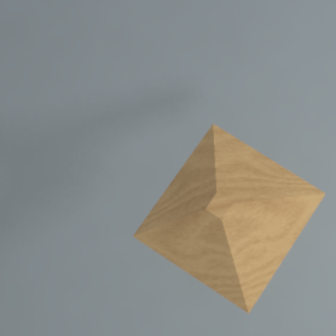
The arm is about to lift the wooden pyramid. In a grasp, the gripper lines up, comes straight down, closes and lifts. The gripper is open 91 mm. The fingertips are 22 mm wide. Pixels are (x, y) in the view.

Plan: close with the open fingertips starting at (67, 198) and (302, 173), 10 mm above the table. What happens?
It slips out of the fingers as they lift.
